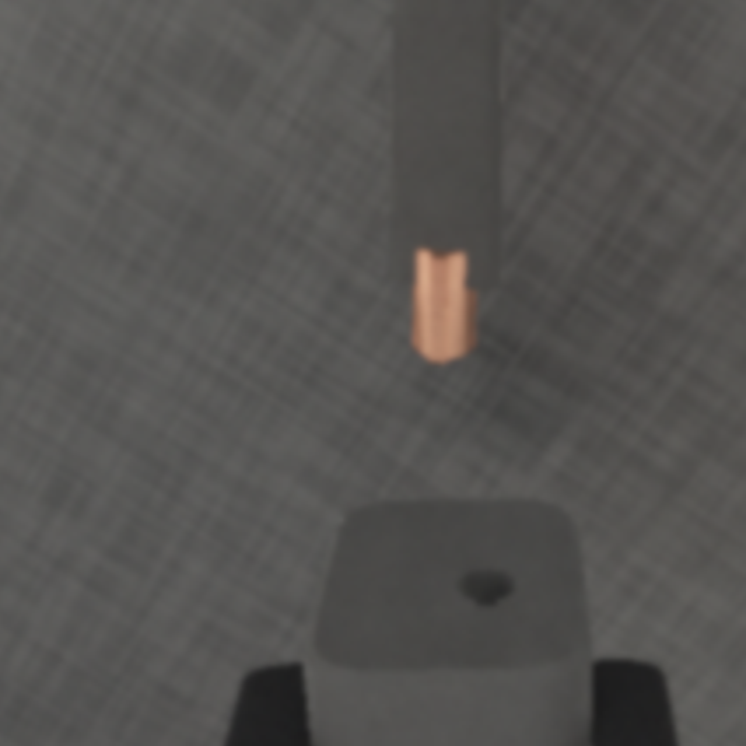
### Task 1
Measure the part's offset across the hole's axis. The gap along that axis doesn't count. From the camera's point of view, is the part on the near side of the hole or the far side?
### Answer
The near side.
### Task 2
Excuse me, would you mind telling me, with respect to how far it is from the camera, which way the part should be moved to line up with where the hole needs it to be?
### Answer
Farther from the camera
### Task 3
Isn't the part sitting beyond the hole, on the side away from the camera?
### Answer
No
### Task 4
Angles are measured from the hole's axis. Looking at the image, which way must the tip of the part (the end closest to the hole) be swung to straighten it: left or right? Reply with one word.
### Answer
right
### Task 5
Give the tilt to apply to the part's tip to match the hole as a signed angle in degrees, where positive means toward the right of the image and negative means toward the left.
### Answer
+3°
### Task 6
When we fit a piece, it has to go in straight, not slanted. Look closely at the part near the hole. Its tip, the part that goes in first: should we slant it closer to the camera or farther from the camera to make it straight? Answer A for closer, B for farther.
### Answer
A
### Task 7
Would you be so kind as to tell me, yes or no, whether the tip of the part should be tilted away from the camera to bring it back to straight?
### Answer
No
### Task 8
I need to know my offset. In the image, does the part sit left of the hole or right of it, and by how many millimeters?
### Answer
Left of it, 3.0 mm
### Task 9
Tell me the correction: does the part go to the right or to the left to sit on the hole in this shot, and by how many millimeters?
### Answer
To the right, 3.0 millimeters
